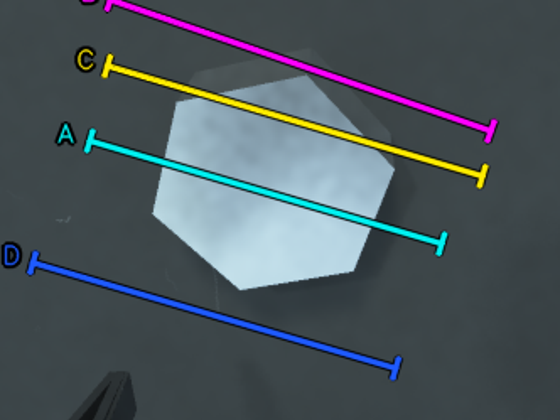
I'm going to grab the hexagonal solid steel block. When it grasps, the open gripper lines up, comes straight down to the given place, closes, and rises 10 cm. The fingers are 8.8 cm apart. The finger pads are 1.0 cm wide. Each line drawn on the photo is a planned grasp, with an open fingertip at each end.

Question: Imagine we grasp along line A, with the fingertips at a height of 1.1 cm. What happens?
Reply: It's held firmly, and lifts cleanly.
